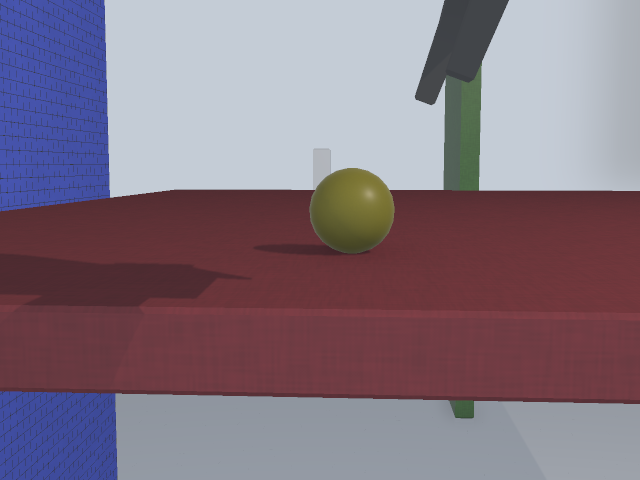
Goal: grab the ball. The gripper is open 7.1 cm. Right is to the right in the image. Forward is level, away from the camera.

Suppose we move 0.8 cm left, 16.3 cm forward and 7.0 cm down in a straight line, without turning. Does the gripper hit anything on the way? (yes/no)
yes
